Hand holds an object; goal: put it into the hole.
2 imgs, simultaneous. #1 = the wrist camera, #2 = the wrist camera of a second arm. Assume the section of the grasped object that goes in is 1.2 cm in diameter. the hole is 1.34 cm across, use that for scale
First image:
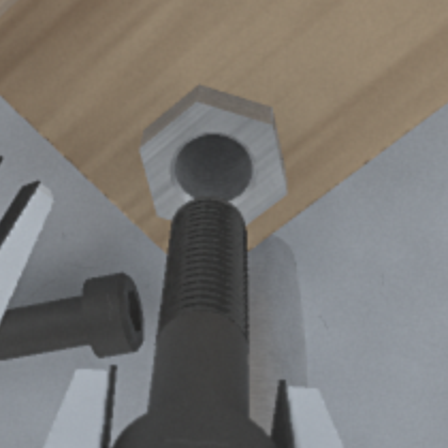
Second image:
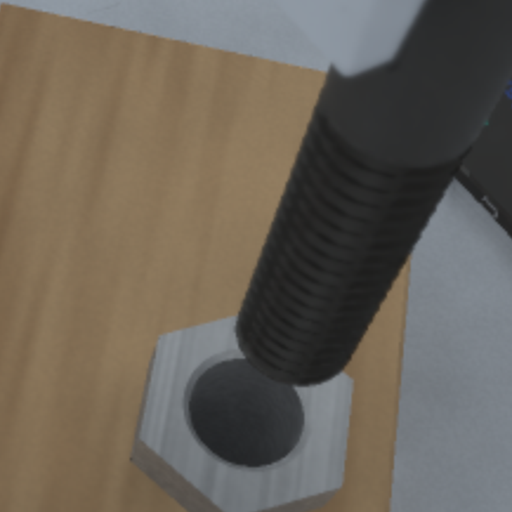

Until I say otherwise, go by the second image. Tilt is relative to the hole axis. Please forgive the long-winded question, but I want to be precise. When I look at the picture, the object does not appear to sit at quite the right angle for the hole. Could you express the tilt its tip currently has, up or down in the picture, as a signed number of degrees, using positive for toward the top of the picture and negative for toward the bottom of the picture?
-4°

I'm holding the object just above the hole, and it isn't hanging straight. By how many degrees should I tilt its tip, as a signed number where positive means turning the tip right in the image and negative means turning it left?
-2°

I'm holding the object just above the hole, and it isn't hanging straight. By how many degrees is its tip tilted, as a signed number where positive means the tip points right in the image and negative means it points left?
2°
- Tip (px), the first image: (208, 229)
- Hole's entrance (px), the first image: (213, 171)
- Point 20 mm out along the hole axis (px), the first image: (208, 231)
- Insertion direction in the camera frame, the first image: [0.06, -0.42, 0.91]
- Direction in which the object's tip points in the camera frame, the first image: [0.04, -0.35, 0.94]
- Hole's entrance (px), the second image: (248, 408)
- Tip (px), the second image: (293, 336)
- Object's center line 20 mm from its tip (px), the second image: (347, 220)
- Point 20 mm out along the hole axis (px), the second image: (295, 334)
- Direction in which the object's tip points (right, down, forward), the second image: [-0.01, 0.52, 0.85]
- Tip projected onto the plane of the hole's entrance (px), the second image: (248, 408)
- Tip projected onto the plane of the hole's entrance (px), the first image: (213, 171)
